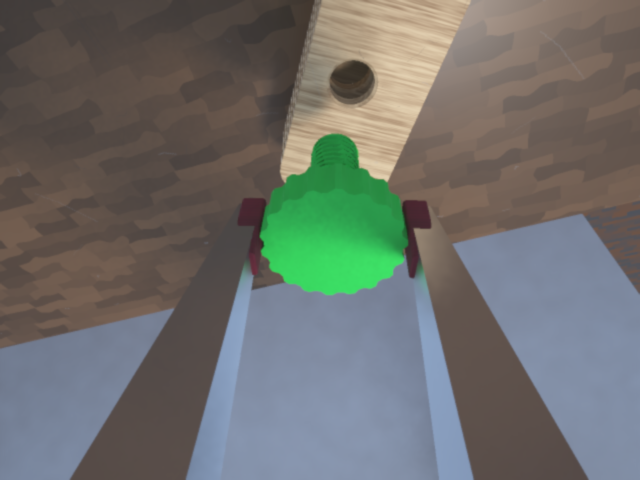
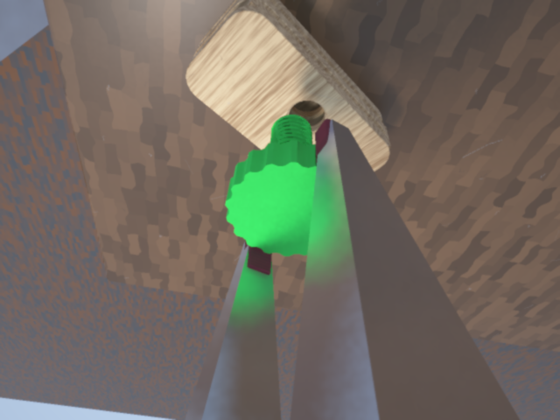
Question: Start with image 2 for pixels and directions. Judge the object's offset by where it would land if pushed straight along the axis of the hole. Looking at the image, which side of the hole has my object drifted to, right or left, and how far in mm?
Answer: Left, 7.6 mm
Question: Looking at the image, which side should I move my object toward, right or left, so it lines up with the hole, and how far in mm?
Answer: Right, 7.6 mm
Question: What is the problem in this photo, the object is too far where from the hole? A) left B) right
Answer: A
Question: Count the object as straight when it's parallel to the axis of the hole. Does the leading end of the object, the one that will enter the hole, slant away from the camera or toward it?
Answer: away
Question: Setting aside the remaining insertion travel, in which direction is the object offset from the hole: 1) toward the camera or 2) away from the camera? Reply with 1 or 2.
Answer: 1
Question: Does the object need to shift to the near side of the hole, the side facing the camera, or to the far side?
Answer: far
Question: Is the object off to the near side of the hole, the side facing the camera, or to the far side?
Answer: near
